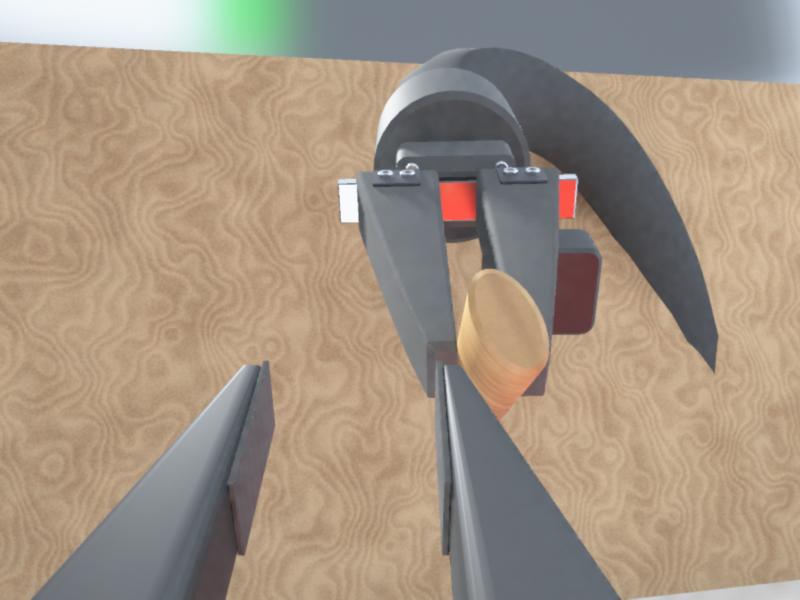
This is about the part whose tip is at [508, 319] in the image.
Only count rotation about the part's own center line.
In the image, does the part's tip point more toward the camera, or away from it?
toward
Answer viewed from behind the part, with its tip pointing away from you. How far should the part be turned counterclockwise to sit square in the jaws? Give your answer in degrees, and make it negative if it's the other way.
25.0
